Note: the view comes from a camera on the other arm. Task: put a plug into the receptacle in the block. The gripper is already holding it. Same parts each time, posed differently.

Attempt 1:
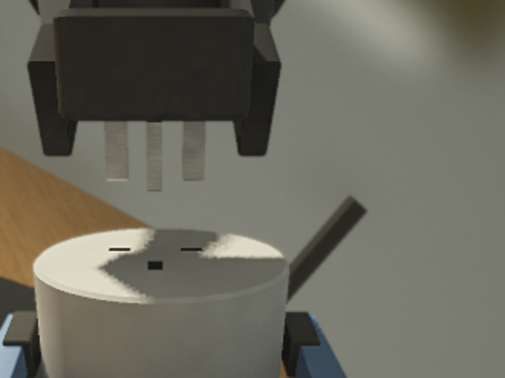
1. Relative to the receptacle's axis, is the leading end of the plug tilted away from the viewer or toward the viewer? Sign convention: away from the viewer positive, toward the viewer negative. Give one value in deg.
0

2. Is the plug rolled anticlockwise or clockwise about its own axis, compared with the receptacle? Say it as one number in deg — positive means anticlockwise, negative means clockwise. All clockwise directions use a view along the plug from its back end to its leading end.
0

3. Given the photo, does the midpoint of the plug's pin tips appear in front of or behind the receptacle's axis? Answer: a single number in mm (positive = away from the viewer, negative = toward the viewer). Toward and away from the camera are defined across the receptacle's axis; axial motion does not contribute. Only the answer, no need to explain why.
0.0

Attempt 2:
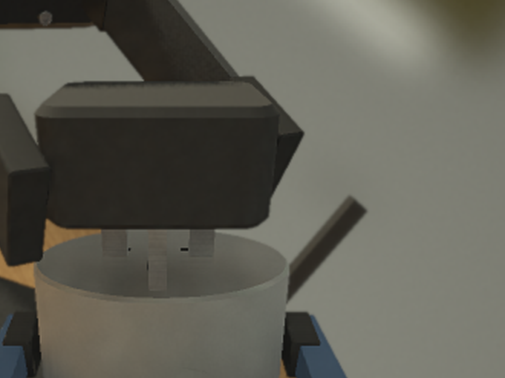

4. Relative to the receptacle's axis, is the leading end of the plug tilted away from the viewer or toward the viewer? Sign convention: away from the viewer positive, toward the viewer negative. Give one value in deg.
8

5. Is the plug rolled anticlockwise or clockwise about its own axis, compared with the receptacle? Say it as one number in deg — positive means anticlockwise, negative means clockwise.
0

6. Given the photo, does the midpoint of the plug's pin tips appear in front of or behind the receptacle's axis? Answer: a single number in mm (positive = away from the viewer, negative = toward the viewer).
-25.8

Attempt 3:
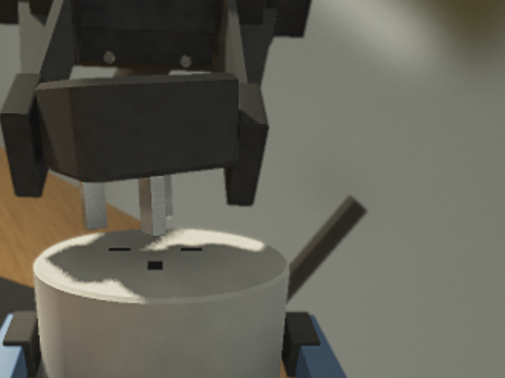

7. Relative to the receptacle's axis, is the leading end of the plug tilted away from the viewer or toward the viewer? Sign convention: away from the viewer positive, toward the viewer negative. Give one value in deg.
0

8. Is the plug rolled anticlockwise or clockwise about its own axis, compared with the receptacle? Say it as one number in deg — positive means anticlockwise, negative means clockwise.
27

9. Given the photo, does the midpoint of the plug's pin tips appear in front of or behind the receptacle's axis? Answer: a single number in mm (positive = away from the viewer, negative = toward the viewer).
4.2

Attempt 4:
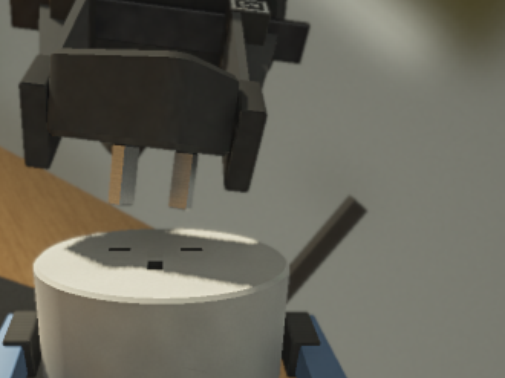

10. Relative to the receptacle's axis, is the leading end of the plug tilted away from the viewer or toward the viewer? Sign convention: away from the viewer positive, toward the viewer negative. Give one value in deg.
-5

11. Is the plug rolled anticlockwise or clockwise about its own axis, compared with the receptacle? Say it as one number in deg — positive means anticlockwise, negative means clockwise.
-30

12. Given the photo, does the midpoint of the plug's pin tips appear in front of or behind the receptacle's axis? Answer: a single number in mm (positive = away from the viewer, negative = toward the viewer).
17.0

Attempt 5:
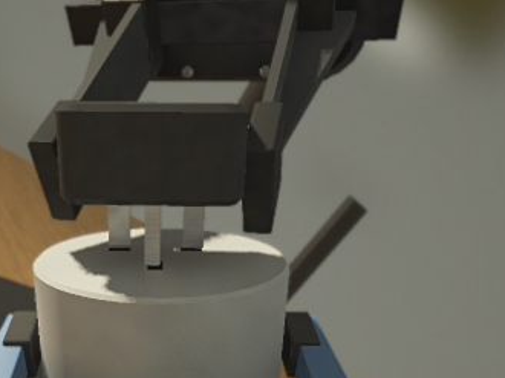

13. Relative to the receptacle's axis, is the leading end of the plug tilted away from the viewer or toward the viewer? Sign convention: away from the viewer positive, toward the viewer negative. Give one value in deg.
0

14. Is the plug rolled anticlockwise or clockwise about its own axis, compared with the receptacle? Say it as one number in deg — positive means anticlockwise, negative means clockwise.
-3

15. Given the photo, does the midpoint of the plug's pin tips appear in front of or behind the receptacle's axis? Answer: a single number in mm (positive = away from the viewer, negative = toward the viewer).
-2.1

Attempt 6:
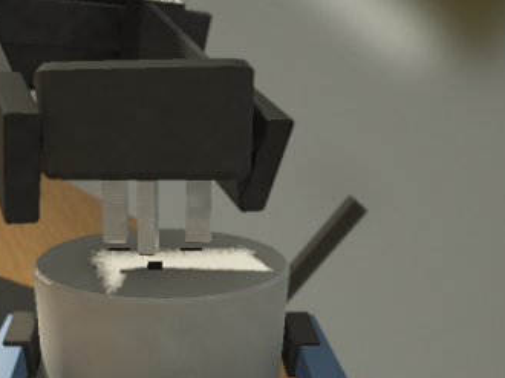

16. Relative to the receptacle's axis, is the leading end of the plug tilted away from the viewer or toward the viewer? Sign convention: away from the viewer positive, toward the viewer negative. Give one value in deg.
-6

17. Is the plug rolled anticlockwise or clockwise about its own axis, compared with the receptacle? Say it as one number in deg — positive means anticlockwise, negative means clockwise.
-6

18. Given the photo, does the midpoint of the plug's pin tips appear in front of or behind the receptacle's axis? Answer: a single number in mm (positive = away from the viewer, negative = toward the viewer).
-19.8

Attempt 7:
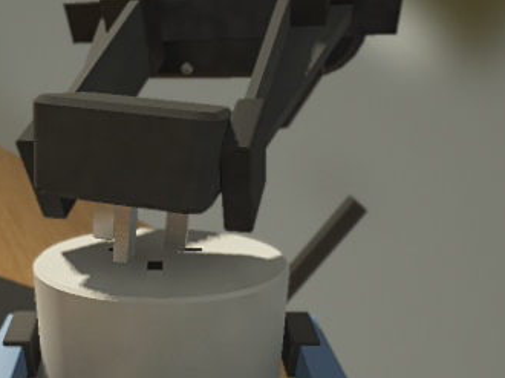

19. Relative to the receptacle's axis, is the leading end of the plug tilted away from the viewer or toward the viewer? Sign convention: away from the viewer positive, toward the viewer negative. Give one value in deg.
2

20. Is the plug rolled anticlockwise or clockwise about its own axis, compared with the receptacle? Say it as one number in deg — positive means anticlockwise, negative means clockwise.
-12

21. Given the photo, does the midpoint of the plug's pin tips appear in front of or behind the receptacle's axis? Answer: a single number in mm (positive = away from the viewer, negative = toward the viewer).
-1.3
